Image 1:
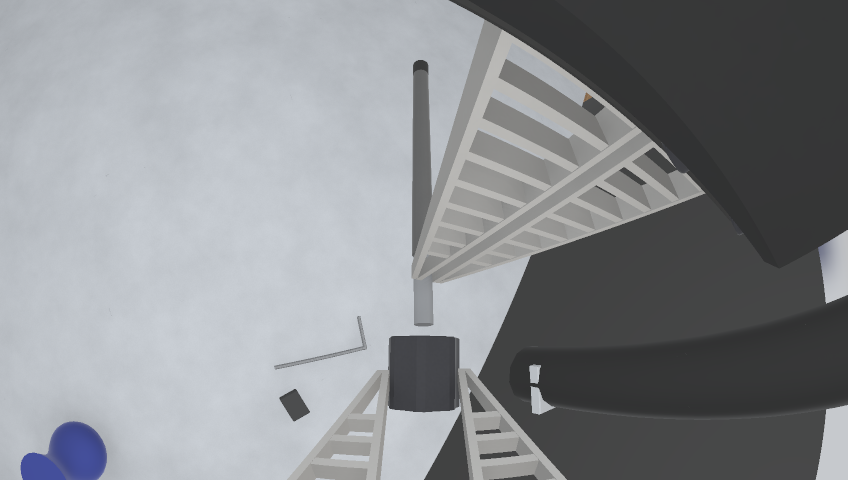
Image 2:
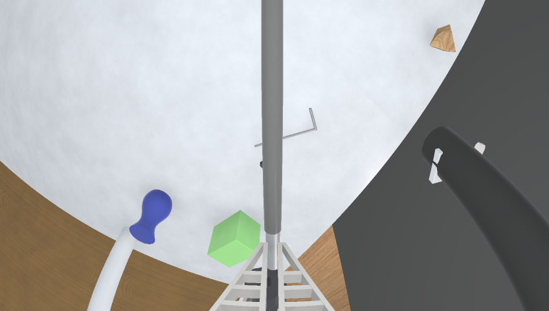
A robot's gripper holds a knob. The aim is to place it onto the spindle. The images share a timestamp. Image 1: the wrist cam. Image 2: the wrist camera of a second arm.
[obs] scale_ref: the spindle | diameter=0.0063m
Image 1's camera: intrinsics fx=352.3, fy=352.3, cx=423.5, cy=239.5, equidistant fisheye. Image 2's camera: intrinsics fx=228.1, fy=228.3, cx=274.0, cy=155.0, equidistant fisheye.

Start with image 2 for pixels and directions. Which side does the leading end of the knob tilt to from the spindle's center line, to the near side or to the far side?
Near side
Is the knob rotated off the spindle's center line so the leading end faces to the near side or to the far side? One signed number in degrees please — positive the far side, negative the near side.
-5
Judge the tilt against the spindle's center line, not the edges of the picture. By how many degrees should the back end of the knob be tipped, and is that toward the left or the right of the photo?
2°, toward the left.
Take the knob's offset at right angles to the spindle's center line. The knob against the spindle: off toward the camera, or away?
toward the camera
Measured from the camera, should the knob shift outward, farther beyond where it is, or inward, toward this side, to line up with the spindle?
Outward
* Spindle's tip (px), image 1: (423, 324)
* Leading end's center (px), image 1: (423, 337)
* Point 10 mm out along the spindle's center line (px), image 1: (424, 355)
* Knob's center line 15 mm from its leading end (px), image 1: (423, 387)
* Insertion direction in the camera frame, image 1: [-0.01, -0.91, 0.42]
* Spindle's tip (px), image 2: (272, 265)
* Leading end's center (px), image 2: (265, 281)
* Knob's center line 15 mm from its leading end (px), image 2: (267, 295)
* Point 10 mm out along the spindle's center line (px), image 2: (273, 277)
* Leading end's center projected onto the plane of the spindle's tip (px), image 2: (265, 274)
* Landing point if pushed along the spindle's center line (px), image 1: (423, 320)
